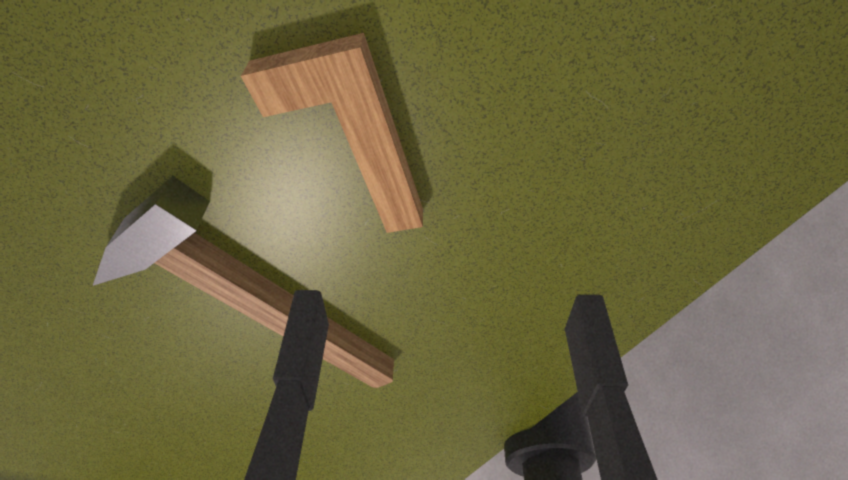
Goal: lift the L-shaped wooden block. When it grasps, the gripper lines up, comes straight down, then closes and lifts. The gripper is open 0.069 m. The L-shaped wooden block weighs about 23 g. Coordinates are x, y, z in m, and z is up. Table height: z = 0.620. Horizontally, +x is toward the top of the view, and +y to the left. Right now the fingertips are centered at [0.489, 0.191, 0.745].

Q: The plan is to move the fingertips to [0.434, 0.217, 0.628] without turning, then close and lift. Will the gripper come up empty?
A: No
